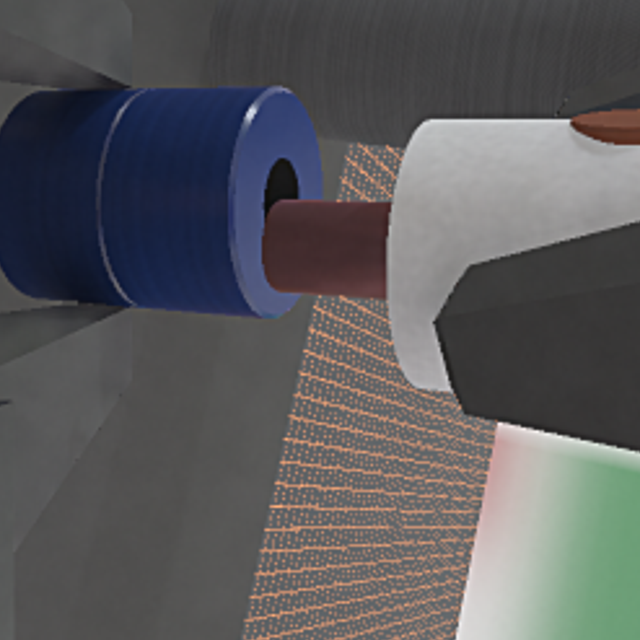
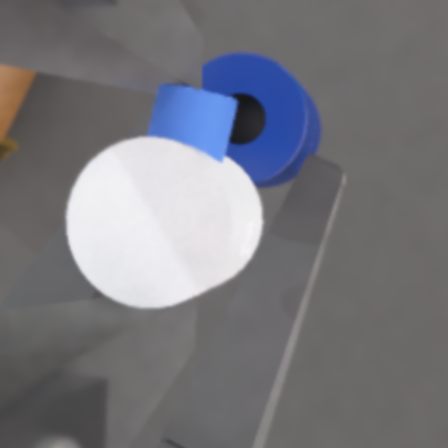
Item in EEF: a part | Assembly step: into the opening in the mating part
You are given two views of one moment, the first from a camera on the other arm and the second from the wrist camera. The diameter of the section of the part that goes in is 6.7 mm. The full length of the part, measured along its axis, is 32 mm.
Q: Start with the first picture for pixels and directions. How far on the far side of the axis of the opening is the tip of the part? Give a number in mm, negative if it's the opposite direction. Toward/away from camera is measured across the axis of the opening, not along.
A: -14.2

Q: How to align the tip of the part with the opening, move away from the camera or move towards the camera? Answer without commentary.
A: Away

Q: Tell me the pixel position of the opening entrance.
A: (282, 203)

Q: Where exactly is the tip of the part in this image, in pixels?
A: (279, 245)

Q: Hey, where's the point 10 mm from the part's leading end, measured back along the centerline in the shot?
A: (416, 252)

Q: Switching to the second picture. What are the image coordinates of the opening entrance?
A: (239, 118)

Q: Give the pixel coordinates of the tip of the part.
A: (208, 216)

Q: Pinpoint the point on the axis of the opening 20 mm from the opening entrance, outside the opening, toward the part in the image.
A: (213, 105)

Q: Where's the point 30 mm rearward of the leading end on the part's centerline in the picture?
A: (153, 222)

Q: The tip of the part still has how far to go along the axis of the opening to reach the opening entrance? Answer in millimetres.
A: 5.9 mm

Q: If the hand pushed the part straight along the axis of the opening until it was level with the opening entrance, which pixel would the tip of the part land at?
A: (216, 215)

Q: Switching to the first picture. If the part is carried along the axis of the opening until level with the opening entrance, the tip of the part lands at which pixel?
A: (205, 241)
